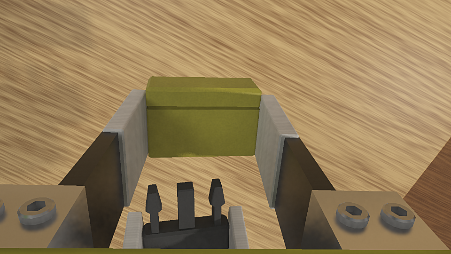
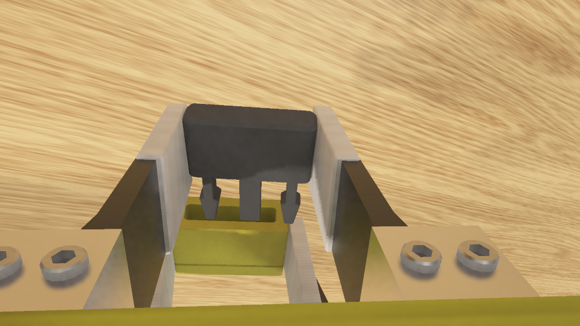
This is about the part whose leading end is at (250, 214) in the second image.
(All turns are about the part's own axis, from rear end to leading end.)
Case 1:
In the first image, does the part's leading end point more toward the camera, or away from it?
toward

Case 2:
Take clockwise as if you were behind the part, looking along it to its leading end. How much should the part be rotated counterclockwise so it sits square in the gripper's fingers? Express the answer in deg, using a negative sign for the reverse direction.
4.9
